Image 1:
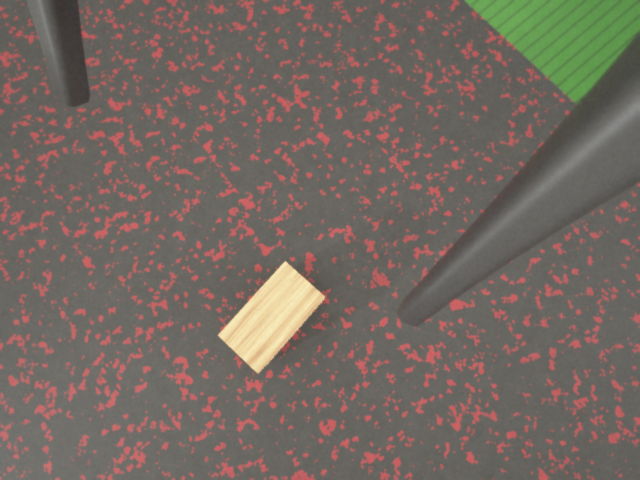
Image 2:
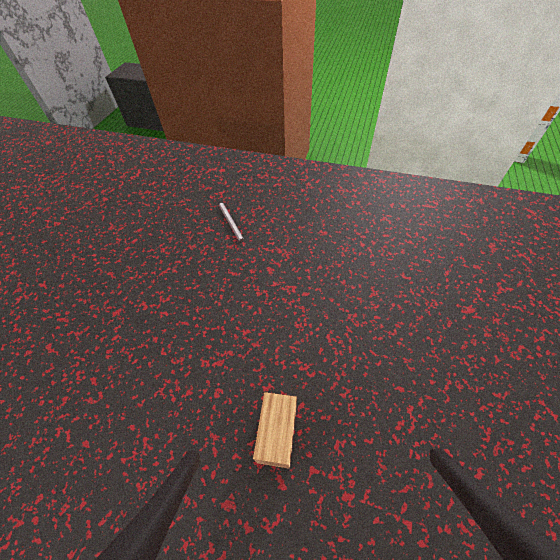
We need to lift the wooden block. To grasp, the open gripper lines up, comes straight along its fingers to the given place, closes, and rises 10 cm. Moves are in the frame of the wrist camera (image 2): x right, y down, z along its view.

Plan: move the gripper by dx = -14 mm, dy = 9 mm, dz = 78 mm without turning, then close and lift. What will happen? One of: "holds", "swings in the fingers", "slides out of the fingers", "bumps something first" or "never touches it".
holds
